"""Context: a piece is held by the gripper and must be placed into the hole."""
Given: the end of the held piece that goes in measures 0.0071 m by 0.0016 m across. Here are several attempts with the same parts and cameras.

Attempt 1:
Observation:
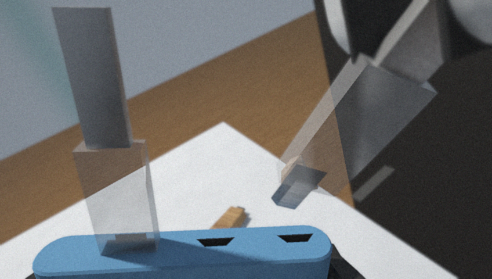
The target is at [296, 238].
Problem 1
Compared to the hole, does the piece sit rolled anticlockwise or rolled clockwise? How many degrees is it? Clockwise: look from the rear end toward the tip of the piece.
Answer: 0 degrees
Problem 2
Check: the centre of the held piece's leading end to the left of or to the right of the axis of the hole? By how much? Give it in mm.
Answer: 3.2 mm left
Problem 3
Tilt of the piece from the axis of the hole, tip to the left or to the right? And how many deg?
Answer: 25 degrees left
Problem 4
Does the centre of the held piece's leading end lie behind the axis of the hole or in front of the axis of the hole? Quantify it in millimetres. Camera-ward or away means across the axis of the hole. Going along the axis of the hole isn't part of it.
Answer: 3.6 mm in front
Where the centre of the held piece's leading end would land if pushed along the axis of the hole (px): [281, 246]
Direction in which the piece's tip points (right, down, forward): [-0.38, 0.69, 0.62]
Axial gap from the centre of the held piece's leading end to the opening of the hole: 12.3 mm

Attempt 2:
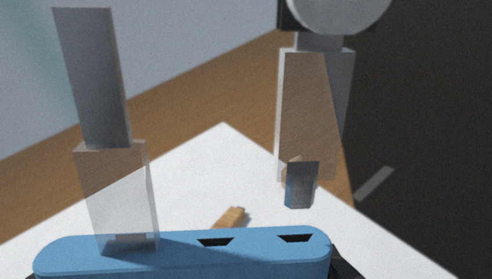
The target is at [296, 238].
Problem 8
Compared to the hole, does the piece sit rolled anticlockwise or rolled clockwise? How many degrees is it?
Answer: 0 degrees
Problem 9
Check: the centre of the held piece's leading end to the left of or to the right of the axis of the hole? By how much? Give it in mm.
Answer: 0.0 mm
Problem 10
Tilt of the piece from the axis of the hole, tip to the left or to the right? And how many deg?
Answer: 0 degrees
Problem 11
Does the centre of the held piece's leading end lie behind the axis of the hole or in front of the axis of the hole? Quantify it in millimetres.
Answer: 0.0 mm
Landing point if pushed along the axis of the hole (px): [296, 238]
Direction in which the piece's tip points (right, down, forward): [-0.01, 0.90, 0.44]
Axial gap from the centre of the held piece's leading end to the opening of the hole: 9.4 mm

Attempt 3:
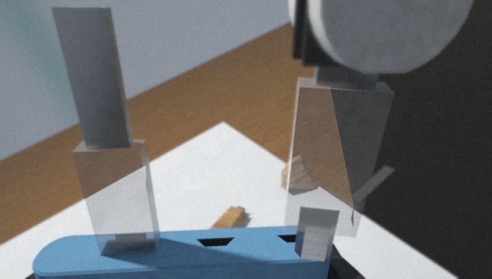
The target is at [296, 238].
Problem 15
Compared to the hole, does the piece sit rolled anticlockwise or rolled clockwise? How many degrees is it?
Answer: 12 degrees clockwise
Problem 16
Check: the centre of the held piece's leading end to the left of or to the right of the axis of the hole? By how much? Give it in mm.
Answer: 3.9 mm right
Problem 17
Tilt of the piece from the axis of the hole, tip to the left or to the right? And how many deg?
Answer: 1 degree left
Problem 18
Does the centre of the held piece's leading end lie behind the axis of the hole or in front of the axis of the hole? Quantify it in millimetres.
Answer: 11.5 mm in front
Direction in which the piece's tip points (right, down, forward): [-0.02, 0.88, 0.47]
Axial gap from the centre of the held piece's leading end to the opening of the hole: 6.9 mm

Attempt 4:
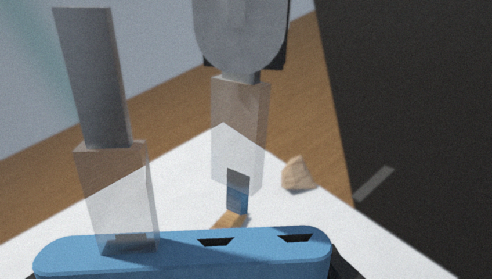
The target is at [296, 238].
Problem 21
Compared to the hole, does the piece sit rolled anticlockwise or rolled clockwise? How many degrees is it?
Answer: 37 degrees clockwise
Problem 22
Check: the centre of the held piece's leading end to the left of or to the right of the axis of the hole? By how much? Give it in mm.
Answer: 15.9 mm left
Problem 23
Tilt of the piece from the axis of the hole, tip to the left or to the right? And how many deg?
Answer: 2 degrees left
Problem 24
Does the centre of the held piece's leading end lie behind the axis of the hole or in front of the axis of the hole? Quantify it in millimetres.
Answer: 6.7 mm behind
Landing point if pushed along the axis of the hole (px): [234, 215]
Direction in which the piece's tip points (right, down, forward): [-0.05, 0.90, 0.43]
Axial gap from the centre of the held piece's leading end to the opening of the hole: 1.7 mm

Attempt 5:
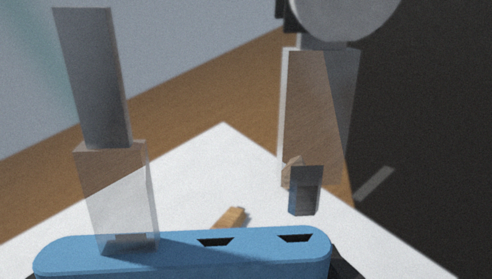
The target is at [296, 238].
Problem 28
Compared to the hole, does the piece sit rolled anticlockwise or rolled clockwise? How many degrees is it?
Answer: 1 degree anticlockwise
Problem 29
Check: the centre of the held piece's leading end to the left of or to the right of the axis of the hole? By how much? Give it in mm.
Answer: 1.1 mm right
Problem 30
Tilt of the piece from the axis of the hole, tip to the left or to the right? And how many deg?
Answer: 1 degree right
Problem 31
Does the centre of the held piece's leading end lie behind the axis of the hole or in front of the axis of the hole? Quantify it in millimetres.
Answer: 2.7 mm in front
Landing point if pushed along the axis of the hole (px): [299, 247]
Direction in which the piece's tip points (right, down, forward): [-0.01, 0.92, 0.39]
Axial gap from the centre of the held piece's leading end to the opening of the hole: 9.8 mm
